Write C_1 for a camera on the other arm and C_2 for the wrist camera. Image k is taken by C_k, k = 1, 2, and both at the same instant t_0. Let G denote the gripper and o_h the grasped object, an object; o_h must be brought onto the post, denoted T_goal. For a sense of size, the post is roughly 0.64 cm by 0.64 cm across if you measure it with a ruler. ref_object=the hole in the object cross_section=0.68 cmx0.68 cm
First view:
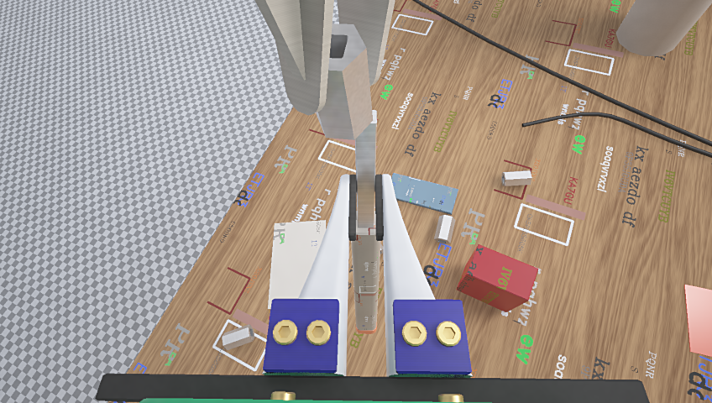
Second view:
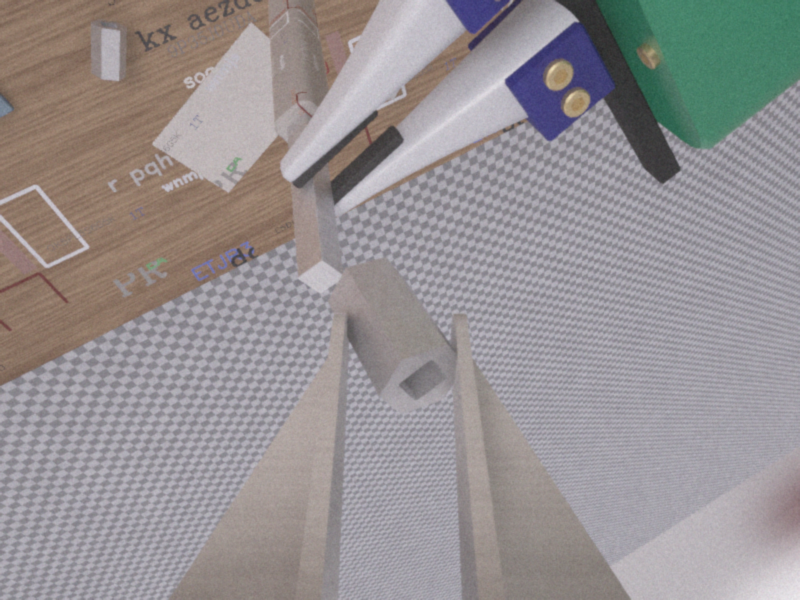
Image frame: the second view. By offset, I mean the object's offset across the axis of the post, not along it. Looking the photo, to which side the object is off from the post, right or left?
Right
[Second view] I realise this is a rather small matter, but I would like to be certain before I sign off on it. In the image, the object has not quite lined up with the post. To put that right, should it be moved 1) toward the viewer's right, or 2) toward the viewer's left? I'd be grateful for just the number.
2
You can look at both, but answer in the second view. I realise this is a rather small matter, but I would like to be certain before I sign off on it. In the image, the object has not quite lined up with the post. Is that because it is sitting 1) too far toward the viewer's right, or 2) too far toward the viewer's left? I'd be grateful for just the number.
1
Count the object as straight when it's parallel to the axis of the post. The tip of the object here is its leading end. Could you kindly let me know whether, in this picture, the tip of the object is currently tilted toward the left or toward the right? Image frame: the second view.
The tip is tilted toward the left.
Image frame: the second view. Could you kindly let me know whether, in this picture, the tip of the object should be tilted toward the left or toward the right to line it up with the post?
The tip should be tilted toward the right.
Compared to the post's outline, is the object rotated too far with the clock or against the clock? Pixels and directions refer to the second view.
with
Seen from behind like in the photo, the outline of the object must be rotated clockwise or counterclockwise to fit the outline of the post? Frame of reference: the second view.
counterclockwise
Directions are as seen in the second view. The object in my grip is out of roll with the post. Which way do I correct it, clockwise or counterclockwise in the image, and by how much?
Counterclockwise, by 10°.
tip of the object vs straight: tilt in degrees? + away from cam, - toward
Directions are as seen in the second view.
+6°
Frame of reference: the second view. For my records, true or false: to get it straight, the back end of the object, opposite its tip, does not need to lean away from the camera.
False
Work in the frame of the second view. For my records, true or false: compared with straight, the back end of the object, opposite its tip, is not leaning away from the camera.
True
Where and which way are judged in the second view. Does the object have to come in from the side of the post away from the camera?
Yes
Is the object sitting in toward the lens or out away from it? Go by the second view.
out
